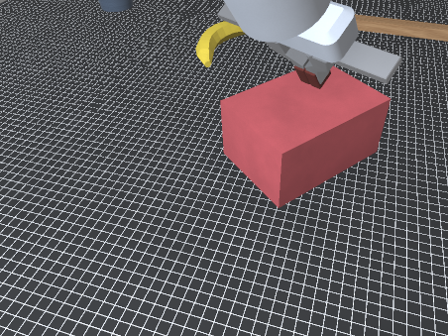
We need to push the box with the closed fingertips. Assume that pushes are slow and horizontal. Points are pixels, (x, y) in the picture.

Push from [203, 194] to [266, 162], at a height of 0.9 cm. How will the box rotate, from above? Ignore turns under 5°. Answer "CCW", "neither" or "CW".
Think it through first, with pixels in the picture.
In the picture, it goes mostly right.
The center of mass is at [302, 127]. Projected to the push's height, it's at [300, 145].
The push's line passes through the center of mass.
Pushing right, through the center of mass, slides it with almost no turn.
Answer: neither
